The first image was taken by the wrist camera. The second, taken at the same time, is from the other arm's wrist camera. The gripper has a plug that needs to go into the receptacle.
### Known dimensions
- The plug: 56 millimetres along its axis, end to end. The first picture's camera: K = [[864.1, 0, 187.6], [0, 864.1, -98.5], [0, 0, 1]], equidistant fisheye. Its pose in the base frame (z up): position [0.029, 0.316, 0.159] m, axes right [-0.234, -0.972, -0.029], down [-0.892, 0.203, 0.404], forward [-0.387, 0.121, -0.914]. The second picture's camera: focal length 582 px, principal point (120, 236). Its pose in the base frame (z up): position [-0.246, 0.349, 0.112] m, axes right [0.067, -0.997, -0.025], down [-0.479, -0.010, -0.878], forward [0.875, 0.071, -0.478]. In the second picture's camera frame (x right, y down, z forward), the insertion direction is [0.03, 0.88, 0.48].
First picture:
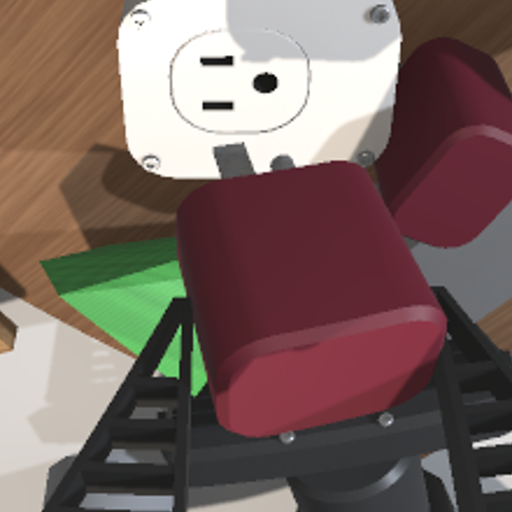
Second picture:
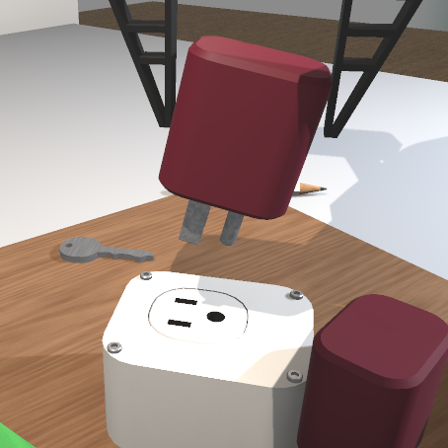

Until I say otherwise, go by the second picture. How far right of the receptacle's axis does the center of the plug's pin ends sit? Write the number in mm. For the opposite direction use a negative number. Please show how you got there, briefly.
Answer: Leading end at (208, 237), receptacle at (197, 314)
Gap along the axis ≈ 29.4 mm
Pushed straight in, it lands at (204, 314)
Its miss has a component of 6.2 px right
Scale that way ≈ 3.04 px/mm
Offset = 6.2 / 3.04 = 2.0 mm
So: 2.0
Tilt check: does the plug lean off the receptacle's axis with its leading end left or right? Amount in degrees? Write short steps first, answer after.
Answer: Leading end at (208, 237)
50 mm back along its center line: (256, 77)
If it were straight, that would be at (217, 72)
The difference has a component of 39.6 px right
At about 3.83 px/mm, that's 39.6 / 3.83 = 10.3 mm
Its rear end leans asin(10.3 / 50) = 12° that way, so its leading end points left
So: Left, 12°
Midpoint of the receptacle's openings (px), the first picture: (239, 83)
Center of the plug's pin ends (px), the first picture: (252, 166)
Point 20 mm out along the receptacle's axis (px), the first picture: (241, 138)
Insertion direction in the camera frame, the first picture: [0.03, -0.40, 0.91]
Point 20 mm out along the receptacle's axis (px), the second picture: (200, 262)
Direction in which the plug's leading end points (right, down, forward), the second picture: [-0.18, 0.84, 0.51]
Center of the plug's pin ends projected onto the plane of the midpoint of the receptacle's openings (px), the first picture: (248, 82)
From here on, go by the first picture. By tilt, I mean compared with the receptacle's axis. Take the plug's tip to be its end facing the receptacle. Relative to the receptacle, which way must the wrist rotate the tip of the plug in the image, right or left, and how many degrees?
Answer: Right, 12 degrees
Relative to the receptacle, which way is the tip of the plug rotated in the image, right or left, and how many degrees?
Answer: Left, 12 degrees
